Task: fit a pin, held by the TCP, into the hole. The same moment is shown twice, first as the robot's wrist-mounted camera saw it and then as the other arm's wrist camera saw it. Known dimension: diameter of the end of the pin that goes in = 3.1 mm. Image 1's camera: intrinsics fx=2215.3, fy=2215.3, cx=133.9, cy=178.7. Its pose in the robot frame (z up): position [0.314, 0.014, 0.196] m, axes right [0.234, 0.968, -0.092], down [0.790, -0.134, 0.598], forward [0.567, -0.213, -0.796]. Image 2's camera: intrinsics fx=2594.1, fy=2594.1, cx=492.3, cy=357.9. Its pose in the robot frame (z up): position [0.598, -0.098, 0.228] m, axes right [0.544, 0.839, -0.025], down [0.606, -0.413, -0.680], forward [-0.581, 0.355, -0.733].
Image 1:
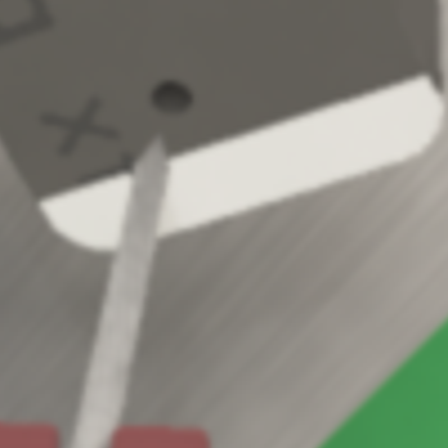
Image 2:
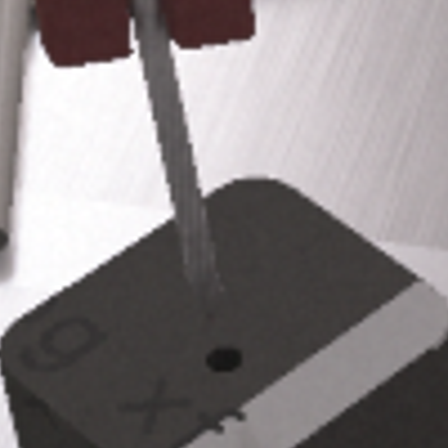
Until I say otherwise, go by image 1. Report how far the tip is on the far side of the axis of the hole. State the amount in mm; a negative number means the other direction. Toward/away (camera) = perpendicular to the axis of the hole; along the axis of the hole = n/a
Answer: 0.1
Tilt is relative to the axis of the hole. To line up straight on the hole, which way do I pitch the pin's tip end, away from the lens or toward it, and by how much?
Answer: Away from the lens, 2.5°
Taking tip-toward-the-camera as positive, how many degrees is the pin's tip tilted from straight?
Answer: 2.5 degrees
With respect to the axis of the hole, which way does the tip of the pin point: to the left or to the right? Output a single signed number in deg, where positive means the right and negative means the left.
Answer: 2.4
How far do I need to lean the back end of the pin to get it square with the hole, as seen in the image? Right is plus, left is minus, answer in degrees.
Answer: 2.4°
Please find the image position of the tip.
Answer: (158, 138)
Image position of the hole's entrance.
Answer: (171, 98)
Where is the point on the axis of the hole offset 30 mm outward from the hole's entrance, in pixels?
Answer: (142, 307)
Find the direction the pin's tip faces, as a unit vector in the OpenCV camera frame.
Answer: [0.14, -0.63, 0.77]
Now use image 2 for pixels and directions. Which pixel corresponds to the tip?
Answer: (212, 319)
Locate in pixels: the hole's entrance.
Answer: (224, 359)
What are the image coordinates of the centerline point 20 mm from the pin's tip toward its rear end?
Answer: (183, 186)
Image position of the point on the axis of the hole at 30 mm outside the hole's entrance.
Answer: (193, 148)
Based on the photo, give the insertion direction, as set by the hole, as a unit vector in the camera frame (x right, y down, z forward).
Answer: [0.03, 0.68, 0.73]
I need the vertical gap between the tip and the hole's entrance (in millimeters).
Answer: 6.4
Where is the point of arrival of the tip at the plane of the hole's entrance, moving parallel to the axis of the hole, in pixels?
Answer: (218, 361)
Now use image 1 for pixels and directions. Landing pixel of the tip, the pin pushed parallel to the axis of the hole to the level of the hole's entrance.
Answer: (164, 98)
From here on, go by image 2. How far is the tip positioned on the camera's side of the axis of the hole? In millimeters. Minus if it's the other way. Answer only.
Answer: 0.2
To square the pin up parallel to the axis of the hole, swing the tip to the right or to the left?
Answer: Left
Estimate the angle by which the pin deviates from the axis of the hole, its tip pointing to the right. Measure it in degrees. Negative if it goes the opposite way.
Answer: 2.3
